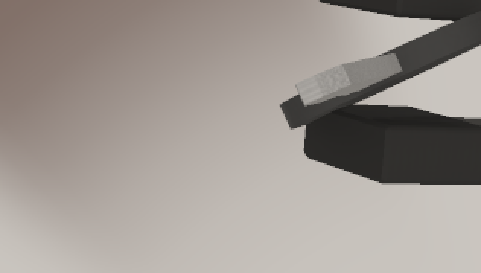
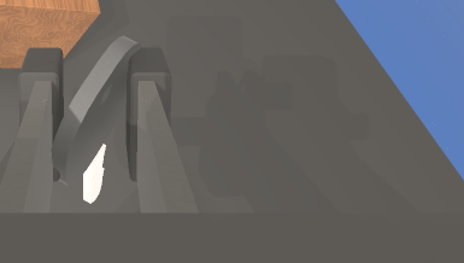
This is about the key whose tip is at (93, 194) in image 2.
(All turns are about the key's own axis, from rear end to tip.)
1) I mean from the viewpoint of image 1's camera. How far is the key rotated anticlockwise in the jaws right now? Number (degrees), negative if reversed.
30.6
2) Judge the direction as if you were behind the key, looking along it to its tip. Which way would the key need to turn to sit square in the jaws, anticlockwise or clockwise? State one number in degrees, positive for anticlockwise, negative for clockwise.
30.6
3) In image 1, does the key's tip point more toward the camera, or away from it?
toward
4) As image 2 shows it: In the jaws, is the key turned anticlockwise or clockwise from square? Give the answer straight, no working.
clockwise
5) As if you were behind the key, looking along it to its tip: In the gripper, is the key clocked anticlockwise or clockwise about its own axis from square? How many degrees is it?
clockwise, 30.6°
